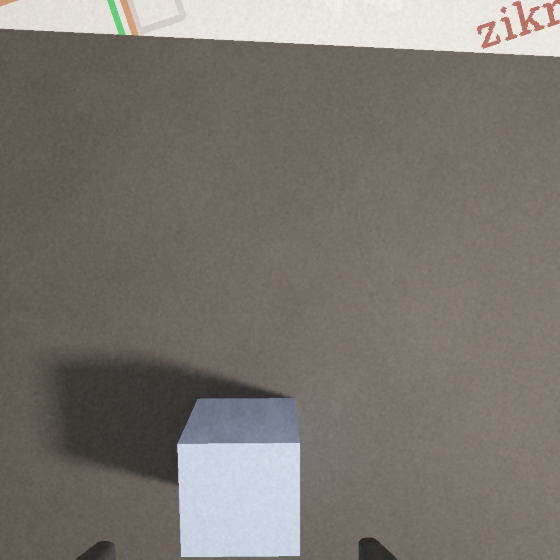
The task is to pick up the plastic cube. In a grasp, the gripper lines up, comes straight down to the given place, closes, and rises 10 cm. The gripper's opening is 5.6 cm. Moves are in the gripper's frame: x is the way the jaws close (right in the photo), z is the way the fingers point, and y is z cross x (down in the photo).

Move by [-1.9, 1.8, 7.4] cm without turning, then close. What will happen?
A finger hits the plastic cube on the way in.
